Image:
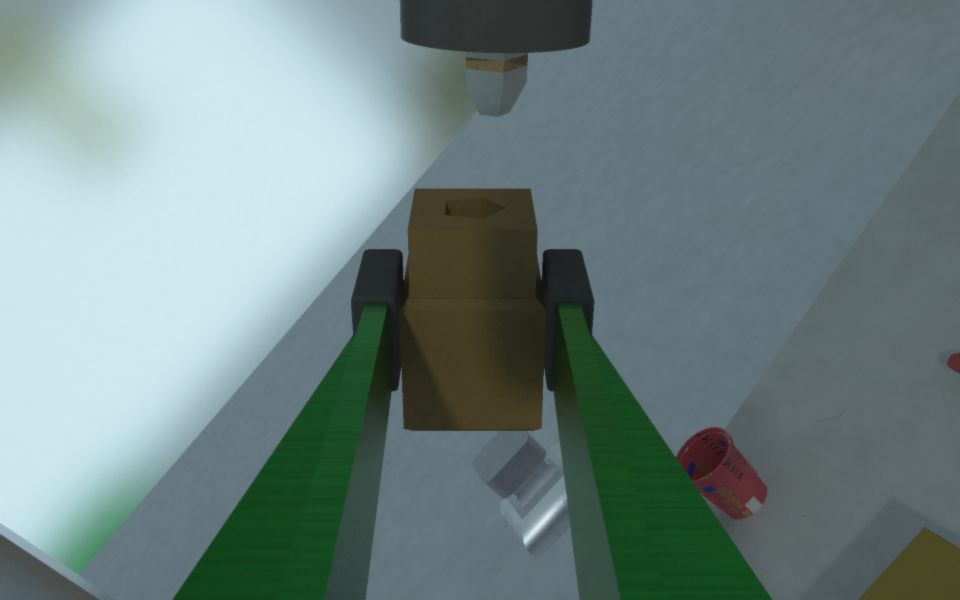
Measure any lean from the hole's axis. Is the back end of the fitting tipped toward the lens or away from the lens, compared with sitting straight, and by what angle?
Toward the lens, 2.1°
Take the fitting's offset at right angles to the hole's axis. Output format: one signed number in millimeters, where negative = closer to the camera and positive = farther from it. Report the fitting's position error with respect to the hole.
-8.0
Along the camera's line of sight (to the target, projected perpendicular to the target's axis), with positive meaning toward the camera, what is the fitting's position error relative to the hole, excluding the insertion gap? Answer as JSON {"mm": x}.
{"mm": 8.0}
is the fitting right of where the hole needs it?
yes
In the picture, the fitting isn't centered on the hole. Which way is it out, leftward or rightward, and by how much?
Rightward, 2.8 mm
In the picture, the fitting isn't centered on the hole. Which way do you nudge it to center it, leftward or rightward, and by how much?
Leftward, 2.8 mm
